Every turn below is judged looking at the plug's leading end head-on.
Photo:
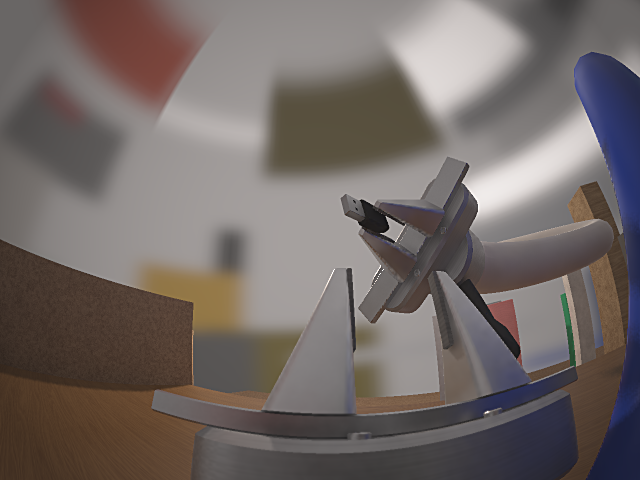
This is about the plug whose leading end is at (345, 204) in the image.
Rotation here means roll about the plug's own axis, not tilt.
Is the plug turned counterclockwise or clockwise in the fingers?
clockwise
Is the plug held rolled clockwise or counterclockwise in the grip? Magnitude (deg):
clockwise, 31 degrees
